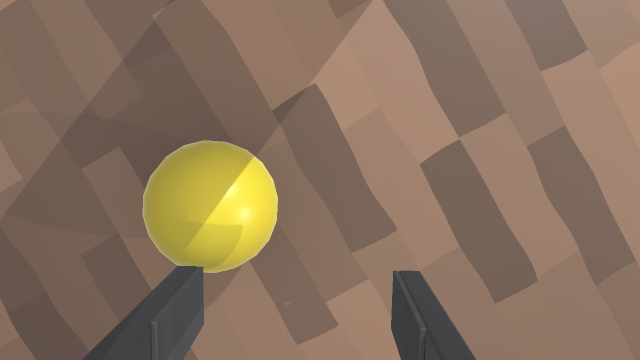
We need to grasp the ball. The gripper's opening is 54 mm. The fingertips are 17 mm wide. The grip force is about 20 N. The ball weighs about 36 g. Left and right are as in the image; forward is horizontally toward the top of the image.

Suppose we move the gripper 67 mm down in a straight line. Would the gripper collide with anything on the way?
Yes.
